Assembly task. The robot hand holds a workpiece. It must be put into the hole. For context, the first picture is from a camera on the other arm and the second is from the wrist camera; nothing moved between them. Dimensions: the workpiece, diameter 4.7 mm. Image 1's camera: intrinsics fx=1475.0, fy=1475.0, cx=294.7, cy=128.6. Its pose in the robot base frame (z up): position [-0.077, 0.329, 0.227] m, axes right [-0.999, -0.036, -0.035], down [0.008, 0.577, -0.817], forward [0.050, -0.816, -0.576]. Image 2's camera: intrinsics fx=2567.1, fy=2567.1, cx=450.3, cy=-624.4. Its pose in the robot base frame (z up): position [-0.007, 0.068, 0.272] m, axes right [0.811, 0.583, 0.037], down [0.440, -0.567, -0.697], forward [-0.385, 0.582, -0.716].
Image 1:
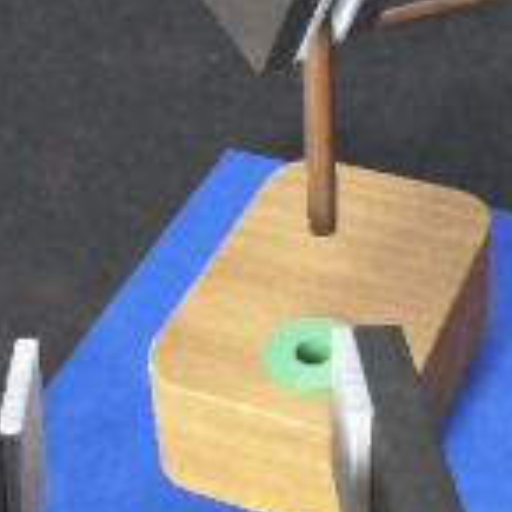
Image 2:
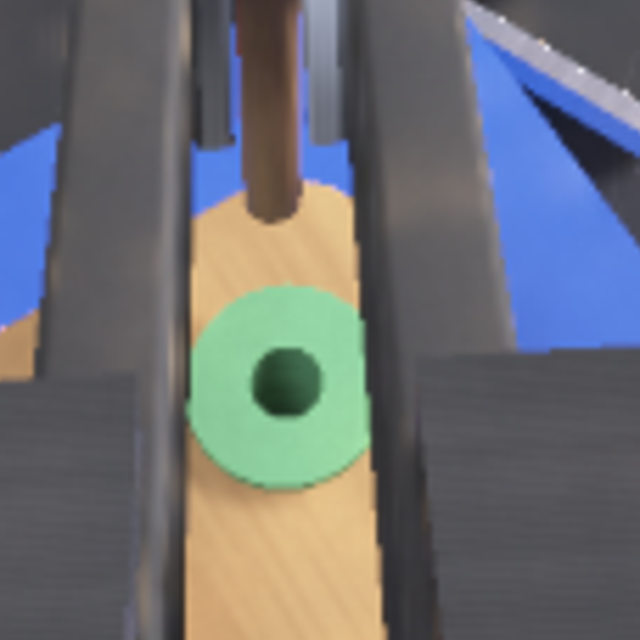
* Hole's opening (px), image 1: (312, 352)
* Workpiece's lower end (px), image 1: (323, 227)
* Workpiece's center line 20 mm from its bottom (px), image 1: (319, 126)
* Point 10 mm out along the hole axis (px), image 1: (311, 309)
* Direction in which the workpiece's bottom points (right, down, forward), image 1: [0.03, 0.82, 0.58]
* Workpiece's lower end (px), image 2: (272, 196)
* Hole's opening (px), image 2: (286, 382)
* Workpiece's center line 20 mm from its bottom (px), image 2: (269, 72)
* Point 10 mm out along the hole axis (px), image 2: (285, 334)
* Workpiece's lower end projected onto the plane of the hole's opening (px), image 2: (276, 350)
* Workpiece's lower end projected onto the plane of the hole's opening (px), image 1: (327, 359)
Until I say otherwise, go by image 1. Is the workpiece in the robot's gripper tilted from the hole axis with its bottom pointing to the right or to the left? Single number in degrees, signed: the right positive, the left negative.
0
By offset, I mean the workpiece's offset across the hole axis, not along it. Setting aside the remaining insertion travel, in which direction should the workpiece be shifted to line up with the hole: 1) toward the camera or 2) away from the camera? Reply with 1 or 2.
2
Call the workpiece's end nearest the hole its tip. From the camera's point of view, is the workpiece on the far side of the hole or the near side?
The near side
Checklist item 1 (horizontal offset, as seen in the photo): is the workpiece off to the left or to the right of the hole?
Right
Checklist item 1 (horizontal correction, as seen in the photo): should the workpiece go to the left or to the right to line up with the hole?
Left
